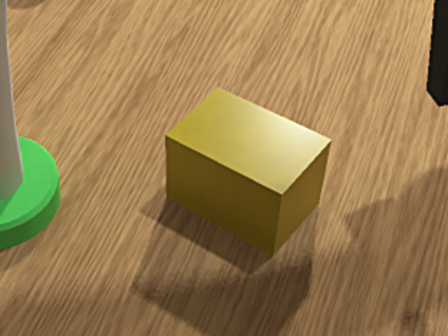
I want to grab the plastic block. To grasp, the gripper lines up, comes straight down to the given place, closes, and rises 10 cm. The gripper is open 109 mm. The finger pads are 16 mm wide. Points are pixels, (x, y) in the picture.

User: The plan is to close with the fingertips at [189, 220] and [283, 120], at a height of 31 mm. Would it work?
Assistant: Yes.
